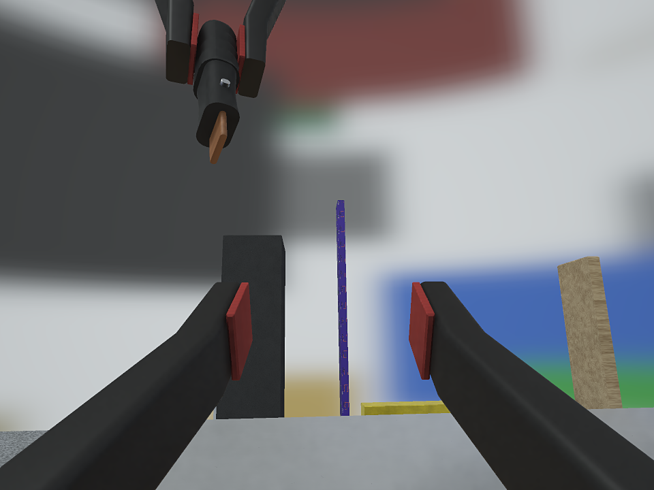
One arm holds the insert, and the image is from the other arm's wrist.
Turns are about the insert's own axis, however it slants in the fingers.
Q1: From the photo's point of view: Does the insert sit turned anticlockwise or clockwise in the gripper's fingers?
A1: clockwise
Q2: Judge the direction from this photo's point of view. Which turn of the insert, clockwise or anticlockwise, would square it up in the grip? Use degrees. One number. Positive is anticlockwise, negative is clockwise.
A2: 9
